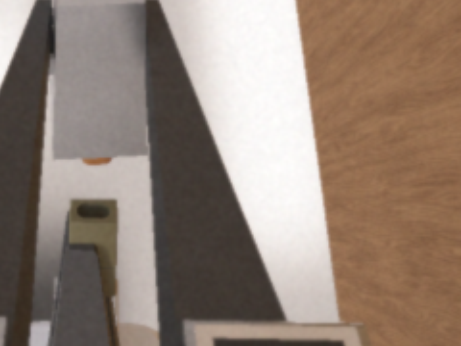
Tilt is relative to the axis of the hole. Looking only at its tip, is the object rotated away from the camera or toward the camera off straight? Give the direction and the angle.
Away from the camera, 11°
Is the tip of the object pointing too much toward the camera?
No
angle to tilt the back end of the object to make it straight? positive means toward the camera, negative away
-11°
